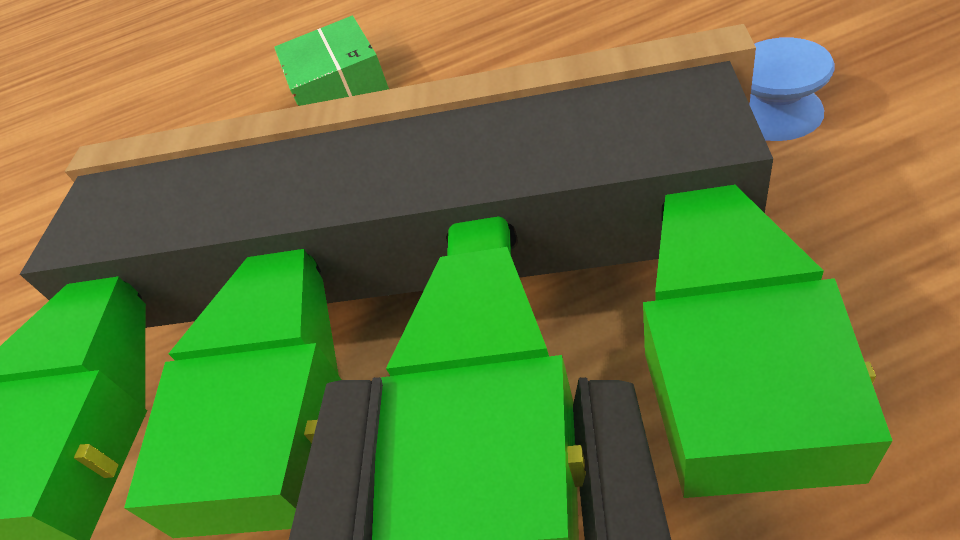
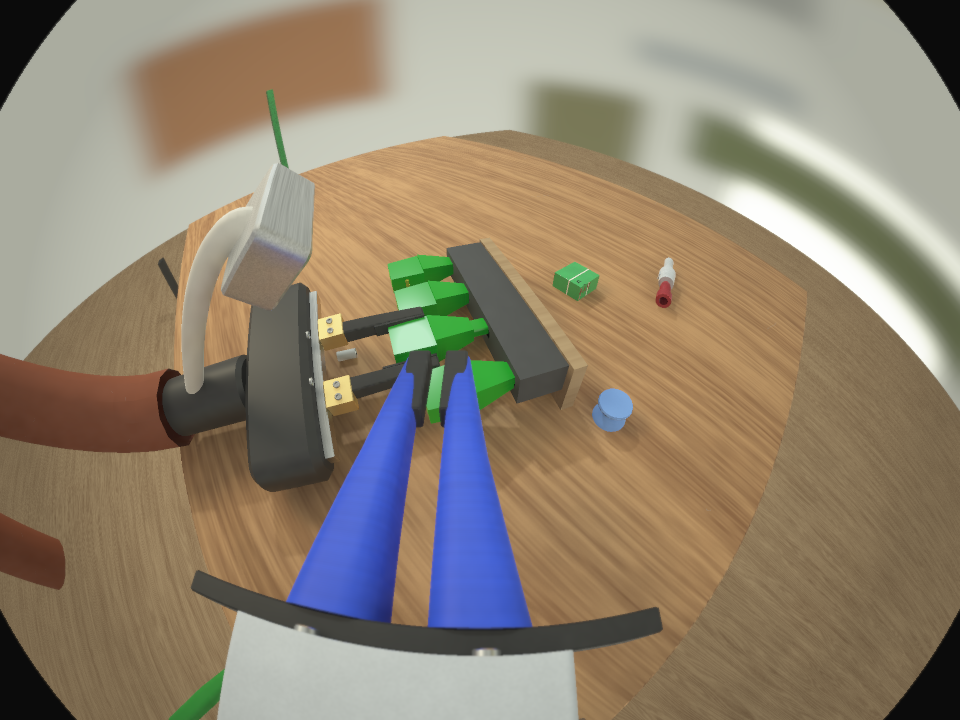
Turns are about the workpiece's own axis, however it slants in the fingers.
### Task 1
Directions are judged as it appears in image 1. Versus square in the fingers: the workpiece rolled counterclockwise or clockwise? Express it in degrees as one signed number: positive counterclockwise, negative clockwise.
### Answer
13
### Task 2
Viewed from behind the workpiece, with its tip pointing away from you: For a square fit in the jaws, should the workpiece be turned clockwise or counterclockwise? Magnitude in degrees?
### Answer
Clockwise, 13 deg
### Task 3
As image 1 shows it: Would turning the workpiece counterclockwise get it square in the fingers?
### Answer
No
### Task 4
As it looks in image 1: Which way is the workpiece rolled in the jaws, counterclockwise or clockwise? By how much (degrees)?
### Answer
Counterclockwise, 13 deg
